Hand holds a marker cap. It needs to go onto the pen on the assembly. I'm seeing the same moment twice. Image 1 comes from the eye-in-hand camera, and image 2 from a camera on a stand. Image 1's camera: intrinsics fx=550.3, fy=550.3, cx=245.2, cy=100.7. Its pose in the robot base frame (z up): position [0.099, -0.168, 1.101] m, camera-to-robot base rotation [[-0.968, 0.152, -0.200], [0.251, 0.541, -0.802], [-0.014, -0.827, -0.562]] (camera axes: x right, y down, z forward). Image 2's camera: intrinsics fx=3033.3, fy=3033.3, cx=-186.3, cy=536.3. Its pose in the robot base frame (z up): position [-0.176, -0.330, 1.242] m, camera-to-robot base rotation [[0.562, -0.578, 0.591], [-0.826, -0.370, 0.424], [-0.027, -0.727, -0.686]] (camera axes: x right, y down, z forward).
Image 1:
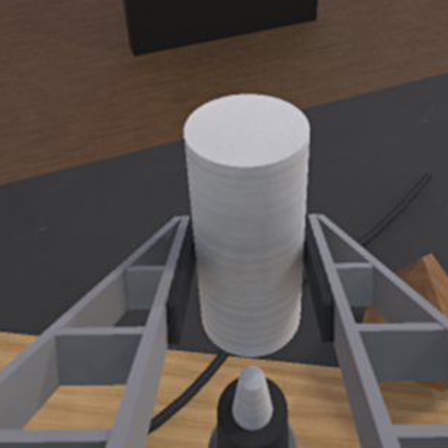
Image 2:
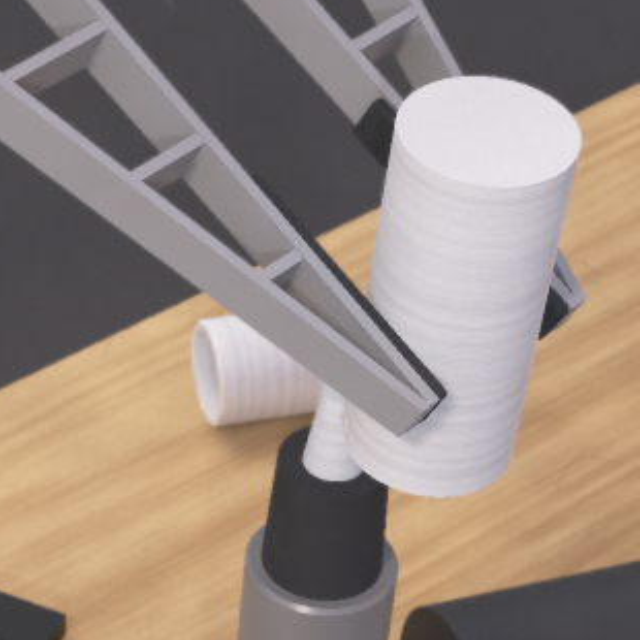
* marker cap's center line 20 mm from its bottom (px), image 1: [249, 241]
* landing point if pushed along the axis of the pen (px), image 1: [250, 313]
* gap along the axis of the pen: 0.5 mm
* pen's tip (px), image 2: [342, 391]
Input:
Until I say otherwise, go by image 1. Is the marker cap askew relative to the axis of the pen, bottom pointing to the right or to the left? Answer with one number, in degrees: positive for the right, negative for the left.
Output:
0
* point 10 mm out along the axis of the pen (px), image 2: [350, 327]
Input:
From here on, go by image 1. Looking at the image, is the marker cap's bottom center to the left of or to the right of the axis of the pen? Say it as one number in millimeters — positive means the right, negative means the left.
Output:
-0.1
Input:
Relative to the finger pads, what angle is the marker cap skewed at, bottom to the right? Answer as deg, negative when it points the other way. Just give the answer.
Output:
0
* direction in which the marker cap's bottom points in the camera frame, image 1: [0.02, 0.85, 0.53]
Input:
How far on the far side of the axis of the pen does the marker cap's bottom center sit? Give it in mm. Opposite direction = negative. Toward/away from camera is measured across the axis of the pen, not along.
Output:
13.2
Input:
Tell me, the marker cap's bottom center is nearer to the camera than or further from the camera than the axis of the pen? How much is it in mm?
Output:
13.2 mm further
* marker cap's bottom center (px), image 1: [250, 312]
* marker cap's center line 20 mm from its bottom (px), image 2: [452, 311]
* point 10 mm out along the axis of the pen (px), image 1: [251, 346]
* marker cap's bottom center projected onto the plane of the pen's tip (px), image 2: [427, 444]
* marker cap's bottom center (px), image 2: [427, 441]
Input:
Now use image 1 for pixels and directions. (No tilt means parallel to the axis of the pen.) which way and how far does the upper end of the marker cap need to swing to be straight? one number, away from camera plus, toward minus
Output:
-2°
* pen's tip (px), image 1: [252, 377]
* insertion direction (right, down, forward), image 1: [0.01, 0.83, 0.56]
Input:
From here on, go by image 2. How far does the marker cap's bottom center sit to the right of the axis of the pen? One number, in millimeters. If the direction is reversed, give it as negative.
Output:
10.7
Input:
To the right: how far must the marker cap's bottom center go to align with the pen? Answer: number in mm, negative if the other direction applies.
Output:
-10.7
